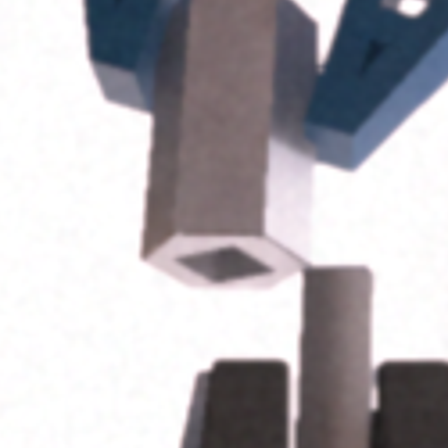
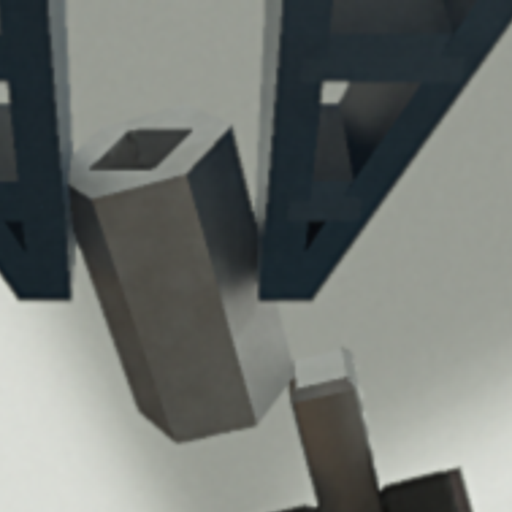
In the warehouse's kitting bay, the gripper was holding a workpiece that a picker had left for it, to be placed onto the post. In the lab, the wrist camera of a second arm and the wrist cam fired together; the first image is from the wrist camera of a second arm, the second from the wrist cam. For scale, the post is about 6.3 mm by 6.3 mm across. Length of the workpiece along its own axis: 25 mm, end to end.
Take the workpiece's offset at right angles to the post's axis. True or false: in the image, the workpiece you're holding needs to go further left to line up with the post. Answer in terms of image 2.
False
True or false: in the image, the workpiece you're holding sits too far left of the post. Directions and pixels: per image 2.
True
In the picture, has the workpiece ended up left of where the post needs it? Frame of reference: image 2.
Yes
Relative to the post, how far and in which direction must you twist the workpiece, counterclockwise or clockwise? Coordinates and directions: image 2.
Twist it 30° counterclockwise.
